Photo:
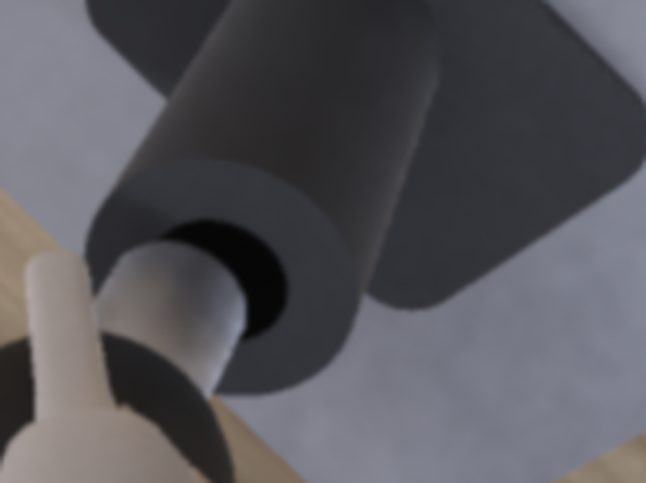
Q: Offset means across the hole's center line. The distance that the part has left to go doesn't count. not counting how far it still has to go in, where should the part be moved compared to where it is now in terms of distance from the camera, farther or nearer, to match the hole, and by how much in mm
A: nearer, 2 mm

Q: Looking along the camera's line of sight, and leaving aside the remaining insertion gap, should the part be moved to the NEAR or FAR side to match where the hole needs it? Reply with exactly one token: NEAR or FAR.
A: NEAR

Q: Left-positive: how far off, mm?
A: 2 mm

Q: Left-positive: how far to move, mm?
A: -2 mm

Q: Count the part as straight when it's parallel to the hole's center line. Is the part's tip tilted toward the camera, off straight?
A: Yes.

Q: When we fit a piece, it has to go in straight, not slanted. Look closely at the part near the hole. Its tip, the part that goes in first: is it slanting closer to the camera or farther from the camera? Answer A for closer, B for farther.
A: A

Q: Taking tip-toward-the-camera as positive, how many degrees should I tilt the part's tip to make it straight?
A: -5 degrees
